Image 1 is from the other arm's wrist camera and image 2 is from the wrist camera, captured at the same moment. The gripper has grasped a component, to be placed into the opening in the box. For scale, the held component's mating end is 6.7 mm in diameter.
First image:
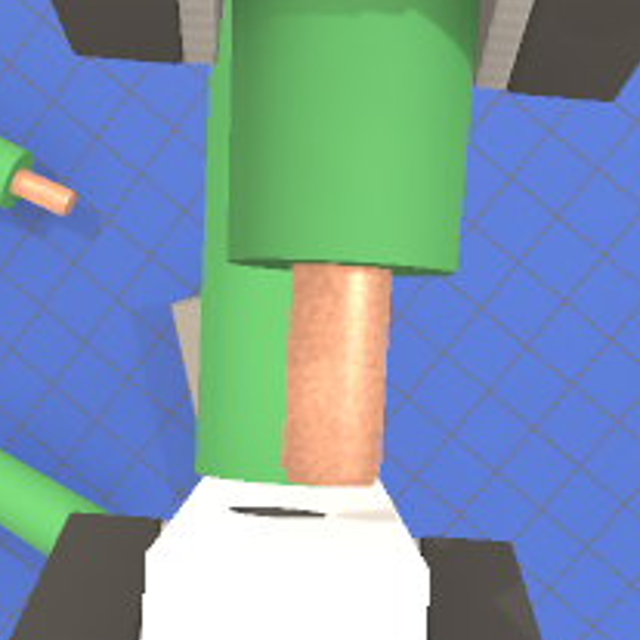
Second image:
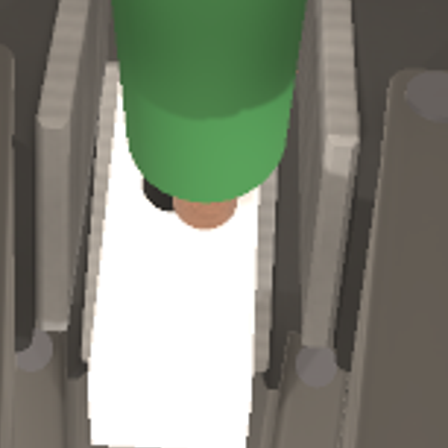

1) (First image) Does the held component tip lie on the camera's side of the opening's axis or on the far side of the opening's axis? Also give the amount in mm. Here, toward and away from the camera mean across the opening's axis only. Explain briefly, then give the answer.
The first image: tip at (330, 483), opening at (277, 512)
The second image: tip at (205, 204), opening at (174, 182)
Let g be the gap along the axis, d the offset away from the first image's camera, and s the offset to the right in the first image
s ≈ 3.4 mm
In the first image it looks 2.2 mm out along the axis: 0.99 g + 0.1 d = 2.2
In the second image it looks -2.2 mm out along the axis: 0.48 g + 0.88 d - 0.05 s = -2.2
Solving: g = 2.6 mm, d = -3.7 mm
Answer: camera's side, 3.7 mm

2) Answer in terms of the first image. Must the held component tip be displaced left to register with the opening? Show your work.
Tip at (330, 483), opening at (277, 512)
Gap along the axis ≈ 2.6 mm
Pushed straight in, it lands at (327, 521)
Its miss has a component of 50.2 px right
Scale that way ≈ 14.55 px/mm
Offset = 50.2 / 14.55 = 3.5 mm
Answer: yes

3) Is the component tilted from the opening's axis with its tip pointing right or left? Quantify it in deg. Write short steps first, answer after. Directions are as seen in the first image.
Tip at (330, 483)
30 mm back along its center line: (354, 37)
If it were straight, that would be at (361, 36)
The difference has a component of 7.2 px left
At about 14.93 px/mm, that's 7.2 / 14.93 = 0.5 mm
Its tail end leans asin(0.5 / 30) = 1° that way, so its tip points right
Answer: right, 1°
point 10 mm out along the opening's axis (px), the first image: (287, 369)
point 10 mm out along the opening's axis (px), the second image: (175, 134)
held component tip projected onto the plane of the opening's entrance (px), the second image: (204, 216)

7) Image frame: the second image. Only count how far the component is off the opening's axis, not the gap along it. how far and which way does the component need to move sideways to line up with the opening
3.3 mm left
